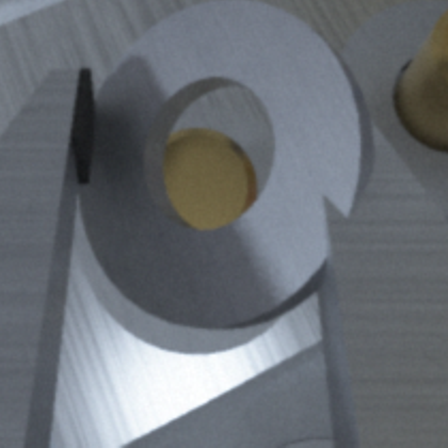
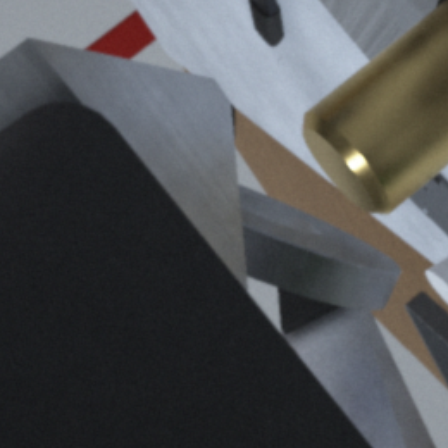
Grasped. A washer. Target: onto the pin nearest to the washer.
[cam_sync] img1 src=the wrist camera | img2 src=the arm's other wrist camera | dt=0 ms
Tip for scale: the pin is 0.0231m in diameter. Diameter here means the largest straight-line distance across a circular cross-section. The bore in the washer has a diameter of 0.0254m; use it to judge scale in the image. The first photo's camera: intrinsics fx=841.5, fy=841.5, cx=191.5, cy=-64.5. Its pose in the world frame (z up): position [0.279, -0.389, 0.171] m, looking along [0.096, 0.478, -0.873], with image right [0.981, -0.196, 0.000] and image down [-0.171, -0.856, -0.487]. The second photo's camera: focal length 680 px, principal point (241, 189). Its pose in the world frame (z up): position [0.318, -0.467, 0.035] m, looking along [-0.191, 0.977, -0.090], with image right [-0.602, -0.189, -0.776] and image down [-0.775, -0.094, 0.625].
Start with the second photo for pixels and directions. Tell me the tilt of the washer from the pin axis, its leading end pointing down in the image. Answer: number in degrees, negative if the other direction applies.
-28
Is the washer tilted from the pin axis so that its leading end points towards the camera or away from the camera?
towards
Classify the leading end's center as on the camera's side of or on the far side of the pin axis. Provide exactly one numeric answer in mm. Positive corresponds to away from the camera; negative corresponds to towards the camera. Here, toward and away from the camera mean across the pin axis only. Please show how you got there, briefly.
The second photo: leading end at (253, 204), pin at (337, 170)
The first photo: leading end at (224, 158), pin at (197, 184)
Let g be the gap along the axis, d the offset away from the second photo's camera, and s the offset downward in the second photo
s ≈ -4.7 mm
In the second photo it looks 14.7 mm out along the axis: 0.98 g + 0.21 d = 14.7
In the first photo it looks 4.5 mm out along the axis: 0.22 g + 0.87 d - 0.44 s = 4.5
Solving: g = 15.2 mm, d = -1.1 mm
Final answer: -1.1
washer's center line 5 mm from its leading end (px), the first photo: (210, 152)
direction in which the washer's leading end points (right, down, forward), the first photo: [0.51, 0.40, 0.76]
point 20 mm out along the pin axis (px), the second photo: (249, 242)
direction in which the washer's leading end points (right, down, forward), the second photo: [0.38, -0.92, -0.09]
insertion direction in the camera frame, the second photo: [0.78, -0.62, 0.09]
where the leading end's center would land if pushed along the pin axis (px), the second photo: (321, 149)
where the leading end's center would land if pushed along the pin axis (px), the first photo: (222, 178)
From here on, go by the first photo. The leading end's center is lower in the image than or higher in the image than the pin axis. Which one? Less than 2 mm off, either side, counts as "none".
none
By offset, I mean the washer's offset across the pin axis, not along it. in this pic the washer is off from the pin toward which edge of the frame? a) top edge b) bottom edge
a
